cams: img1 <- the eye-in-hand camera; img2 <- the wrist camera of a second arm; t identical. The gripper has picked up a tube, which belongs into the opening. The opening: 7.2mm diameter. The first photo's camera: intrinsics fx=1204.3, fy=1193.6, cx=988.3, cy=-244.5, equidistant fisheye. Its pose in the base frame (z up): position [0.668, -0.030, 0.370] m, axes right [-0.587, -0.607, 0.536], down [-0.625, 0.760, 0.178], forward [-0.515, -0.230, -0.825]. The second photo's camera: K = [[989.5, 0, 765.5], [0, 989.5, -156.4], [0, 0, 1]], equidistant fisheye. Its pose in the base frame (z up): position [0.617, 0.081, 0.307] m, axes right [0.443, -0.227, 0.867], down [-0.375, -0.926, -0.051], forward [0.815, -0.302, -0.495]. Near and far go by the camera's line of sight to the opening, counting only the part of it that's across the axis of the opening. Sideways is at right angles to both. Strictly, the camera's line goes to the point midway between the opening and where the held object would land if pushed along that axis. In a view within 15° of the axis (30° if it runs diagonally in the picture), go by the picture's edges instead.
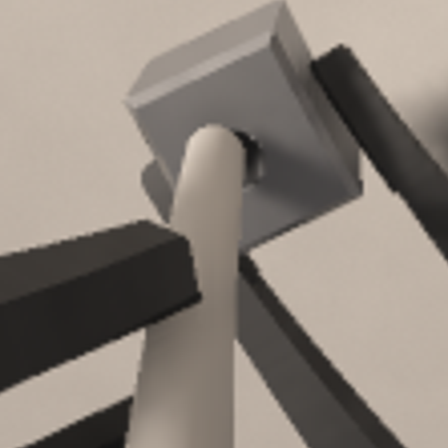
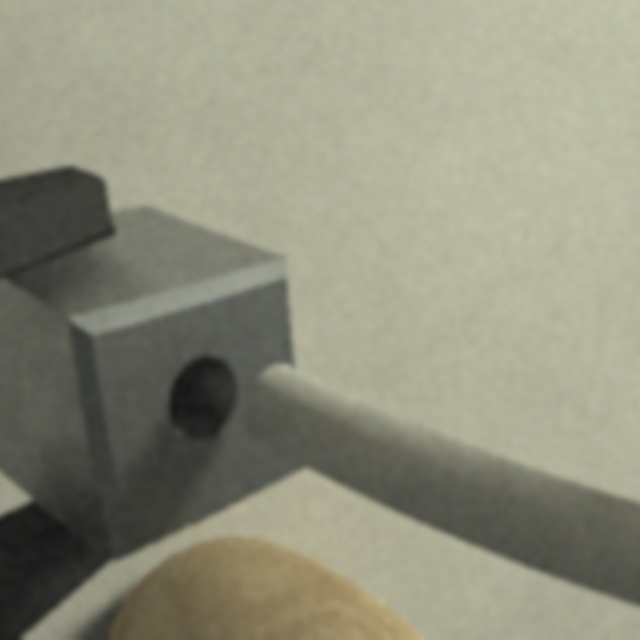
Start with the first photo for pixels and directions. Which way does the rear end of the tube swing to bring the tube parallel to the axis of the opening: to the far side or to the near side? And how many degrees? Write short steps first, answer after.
Tip at (215, 155)
50 mm back along its center line: (191, 332)
If it were straight, that would be at (161, 353)
The difference has a component of 28.1 px to the near side
At about 11.17 px/mm, that's 28.1 / 11.17 = 2.5 mm
Its rear end leans asin(2.5 / 50) = 3° that way, so its tip points to the far side
Answer: 3° to the far side

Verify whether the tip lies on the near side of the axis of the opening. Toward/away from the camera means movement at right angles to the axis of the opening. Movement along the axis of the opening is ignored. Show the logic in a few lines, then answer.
The first photo: tip at (215, 155), opening at (235, 160)
The second photo: tip at (274, 404), opening at (204, 399)
Let g be the gap along the axis, d the offset away from the first photo's camera, and s the offset to the right in the first photo
s ≈ -2.4 mm
In the first photo it looks 0.1 mm out along the axis: 0.33 g + 0.95 d + 0.02 s = 0.1
In the second photo it looks 5.1 mm out along the axis: 0.7 g - 0.71 d - 0.08 s = 5.1
Solving: g = 5.3 mm, d = -1.7 mm
Answer: yes

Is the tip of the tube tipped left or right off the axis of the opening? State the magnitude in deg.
2° left
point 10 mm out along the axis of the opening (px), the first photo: (228, 188)
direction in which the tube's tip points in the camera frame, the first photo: [-0.55, 0.04, 0.84]
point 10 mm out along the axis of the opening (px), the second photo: (291, 441)
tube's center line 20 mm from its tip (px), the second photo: (485, 500)
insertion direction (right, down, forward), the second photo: [-0.95, 0.01, 0.32]
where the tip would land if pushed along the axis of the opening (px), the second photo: (229, 383)
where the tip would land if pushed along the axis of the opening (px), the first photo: (219, 141)

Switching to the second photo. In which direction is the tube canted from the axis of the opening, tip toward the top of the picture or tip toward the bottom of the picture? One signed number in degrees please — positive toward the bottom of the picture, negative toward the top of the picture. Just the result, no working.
-2

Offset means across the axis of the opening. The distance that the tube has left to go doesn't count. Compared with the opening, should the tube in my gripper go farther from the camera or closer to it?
It should go closer to the camera.

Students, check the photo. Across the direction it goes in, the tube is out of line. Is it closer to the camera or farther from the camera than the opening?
Farther

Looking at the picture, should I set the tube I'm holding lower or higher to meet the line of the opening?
lower

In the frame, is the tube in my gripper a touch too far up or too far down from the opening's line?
up
